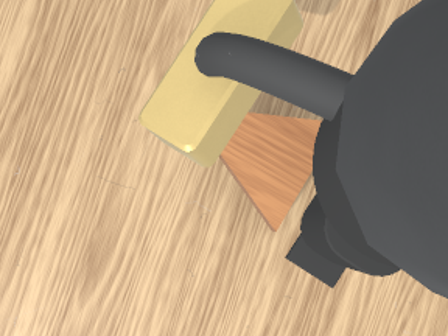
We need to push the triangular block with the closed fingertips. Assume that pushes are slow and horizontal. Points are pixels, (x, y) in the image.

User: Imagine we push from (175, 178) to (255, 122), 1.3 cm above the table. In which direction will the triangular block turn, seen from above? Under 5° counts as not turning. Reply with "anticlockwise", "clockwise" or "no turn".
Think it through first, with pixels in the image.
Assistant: In the image, it goes mostly right.
The center of mass is at (265, 155).
The push's line passes above the center of mass.
Pushing right, above the center of mass, turns it clockwise.
Answer: clockwise
